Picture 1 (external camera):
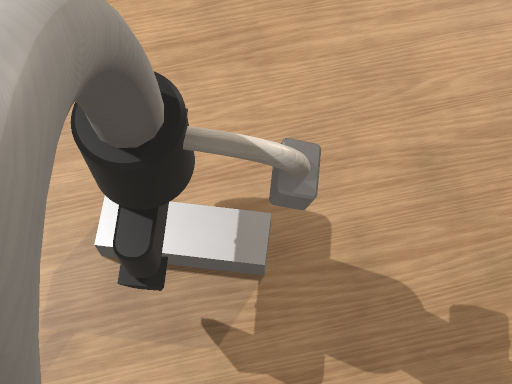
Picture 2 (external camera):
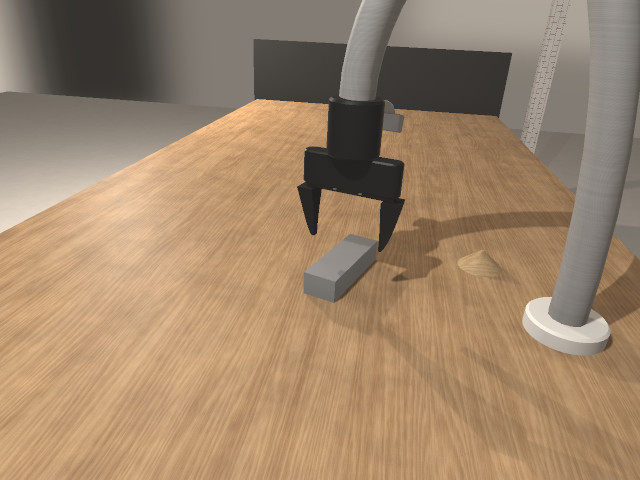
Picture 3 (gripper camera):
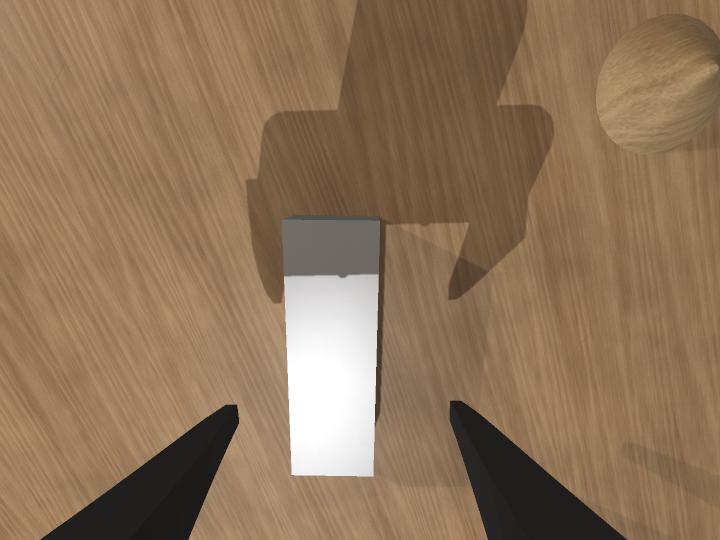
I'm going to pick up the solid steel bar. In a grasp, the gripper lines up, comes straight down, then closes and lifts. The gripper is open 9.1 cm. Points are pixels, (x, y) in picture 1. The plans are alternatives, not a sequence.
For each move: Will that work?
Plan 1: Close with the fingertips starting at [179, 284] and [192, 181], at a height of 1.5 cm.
Yes
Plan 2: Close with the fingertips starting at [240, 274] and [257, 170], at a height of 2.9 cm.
No
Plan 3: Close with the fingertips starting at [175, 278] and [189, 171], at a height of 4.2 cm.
No
